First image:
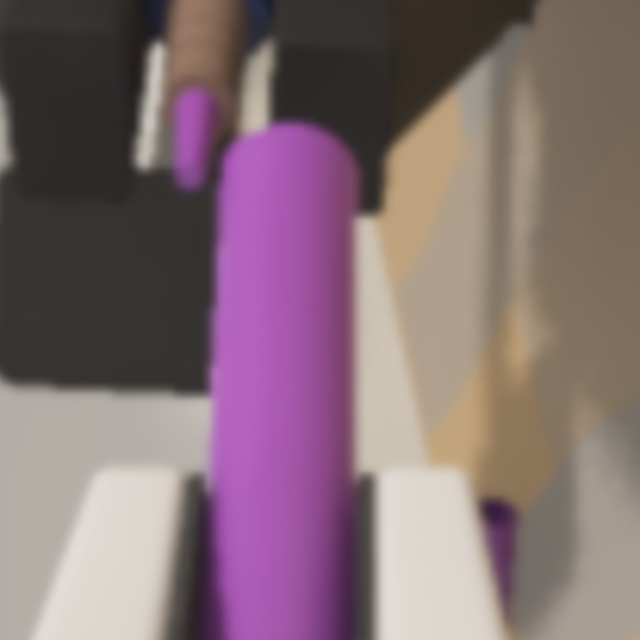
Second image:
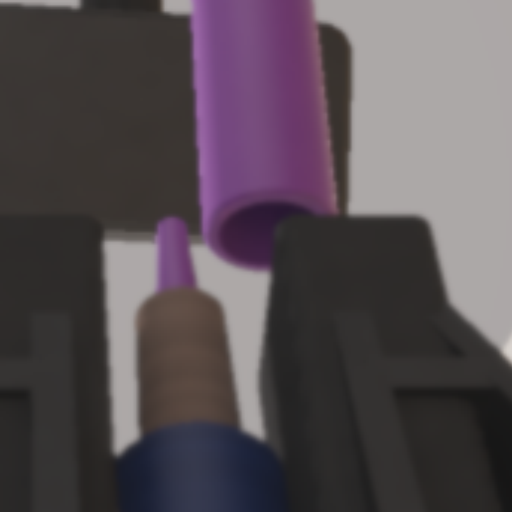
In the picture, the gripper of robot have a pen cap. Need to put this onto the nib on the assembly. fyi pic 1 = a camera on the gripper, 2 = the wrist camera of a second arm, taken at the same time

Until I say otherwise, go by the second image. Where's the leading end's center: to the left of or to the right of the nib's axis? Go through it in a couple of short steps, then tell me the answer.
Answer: Leading end at (271, 234), nib at (171, 228)
Gap along the axis ≈ 2.3 mm
Pushed straight on, it lands at (274, 255)
Its miss has a component of 98.6 px to the right
Scale that way ≈ 13.99 px/mm
Offset = 98.6 / 13.99 = 7.0 mm
Final answer: right

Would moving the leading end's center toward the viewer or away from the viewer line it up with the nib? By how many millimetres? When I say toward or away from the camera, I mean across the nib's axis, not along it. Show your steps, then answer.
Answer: Leading end at (271, 234), nib at (171, 228)
Gap along the axis ≈ 2.3 mm
Pushed straight on, it lands at (274, 255)
Its miss has a component of 39.2 px away from the viewer
Scale that way ≈ 10.18 px/mm
Offset = 39.2 / 10.18 = 3.9 mm
Final answer: 3.9 mm toward

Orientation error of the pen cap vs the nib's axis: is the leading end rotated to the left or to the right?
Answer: left

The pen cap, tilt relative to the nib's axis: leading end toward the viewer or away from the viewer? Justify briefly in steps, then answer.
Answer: Leading end at (271, 234)
20 mm back along its center line: (255, 36)
If it were straight, that would be at (246, 67)
The difference has a component of 31.4 px toward the viewer
At about 9.87 px/mm, that's 31.4 / 9.87 = 3.2 mm
Its tail end leans asin(3.2 / 20) = 9° that way, so its leading end points away from the viewer
Final answer: away
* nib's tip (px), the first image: (189, 176)
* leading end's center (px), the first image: (289, 171)
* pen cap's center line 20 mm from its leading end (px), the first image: (285, 382)
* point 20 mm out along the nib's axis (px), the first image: (169, 350)
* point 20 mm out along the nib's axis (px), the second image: (156, 57)
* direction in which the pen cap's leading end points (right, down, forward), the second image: [-0.01, 0.77, -0.63]
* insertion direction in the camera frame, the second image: [0.01, 0.66, -0.75]
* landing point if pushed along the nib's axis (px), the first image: (290, 153)

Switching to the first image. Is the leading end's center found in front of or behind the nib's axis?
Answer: in front

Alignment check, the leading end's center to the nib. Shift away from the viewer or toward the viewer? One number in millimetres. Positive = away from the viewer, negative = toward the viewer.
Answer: +3.1

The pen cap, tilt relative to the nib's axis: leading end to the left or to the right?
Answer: left
